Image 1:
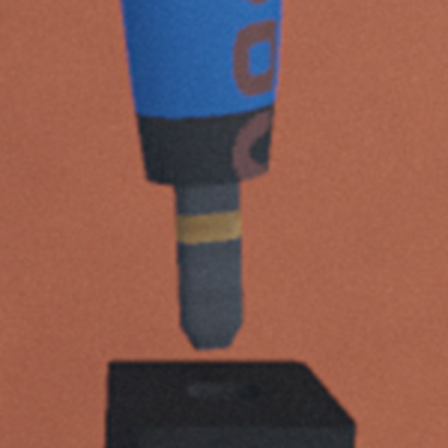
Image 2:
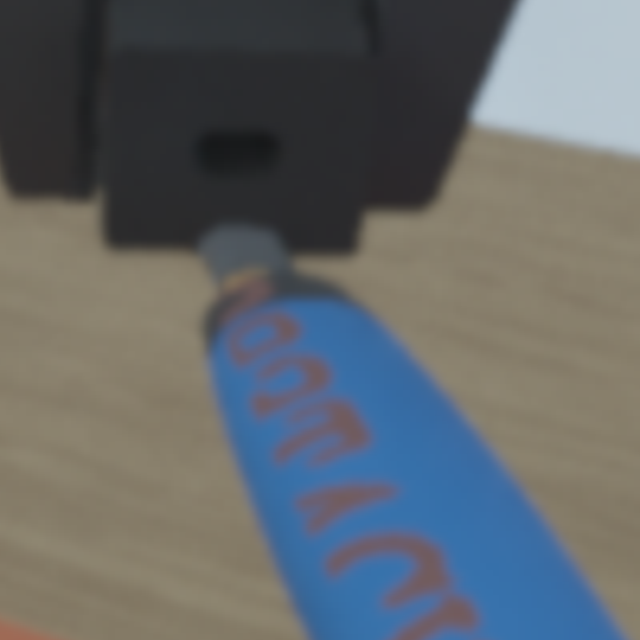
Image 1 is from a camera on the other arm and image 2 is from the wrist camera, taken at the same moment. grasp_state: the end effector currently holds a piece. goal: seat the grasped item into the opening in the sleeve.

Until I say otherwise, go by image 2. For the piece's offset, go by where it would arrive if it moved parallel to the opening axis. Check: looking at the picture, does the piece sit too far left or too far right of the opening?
Too far left

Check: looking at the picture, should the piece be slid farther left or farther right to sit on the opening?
Farther right

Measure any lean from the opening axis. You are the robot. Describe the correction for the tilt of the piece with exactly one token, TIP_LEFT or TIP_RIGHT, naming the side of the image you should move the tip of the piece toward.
TIP_RIGHT

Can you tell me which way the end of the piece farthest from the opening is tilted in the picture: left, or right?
Right

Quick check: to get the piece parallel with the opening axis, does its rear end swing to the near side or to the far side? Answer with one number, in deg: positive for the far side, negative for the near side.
4

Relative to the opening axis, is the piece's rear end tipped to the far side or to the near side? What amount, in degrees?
4 deg to the near side

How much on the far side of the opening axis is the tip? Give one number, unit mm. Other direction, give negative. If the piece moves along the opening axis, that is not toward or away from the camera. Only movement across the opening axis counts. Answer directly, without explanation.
5

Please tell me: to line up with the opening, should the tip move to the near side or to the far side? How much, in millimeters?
5 mm to the near side
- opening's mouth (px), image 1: x=224, y=391
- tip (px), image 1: x=211, y=346
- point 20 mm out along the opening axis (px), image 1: x=239, y=160
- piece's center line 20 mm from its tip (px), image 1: x=205, y=129
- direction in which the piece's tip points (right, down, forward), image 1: [0.10, 0.94, 0.33]
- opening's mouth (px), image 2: x=237, y=154
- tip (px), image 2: x=233, y=239
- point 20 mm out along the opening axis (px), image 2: x=263, y=279
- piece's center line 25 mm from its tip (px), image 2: x=314, y=379
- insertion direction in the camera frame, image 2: [0.04, -0.39, 0.92]
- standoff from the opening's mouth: 2 mm
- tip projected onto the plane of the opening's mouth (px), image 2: x=231, y=226
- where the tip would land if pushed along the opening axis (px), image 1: x=210, y=368
